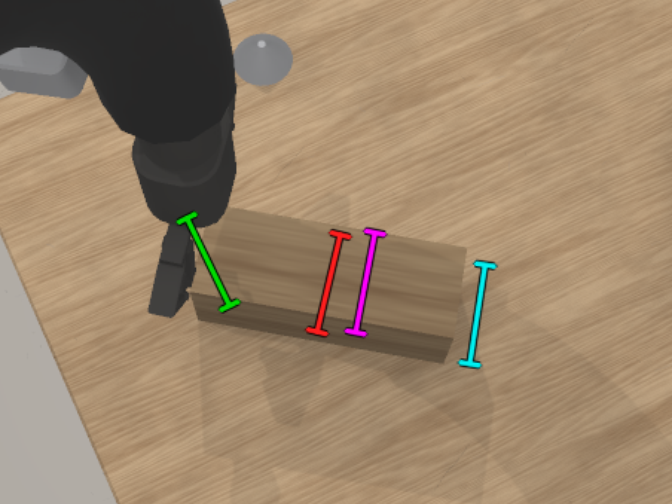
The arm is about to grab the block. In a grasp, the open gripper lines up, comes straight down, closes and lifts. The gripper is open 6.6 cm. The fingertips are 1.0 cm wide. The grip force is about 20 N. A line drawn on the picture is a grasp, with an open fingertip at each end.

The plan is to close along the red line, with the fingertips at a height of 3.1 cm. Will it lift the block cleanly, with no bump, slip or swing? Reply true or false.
true
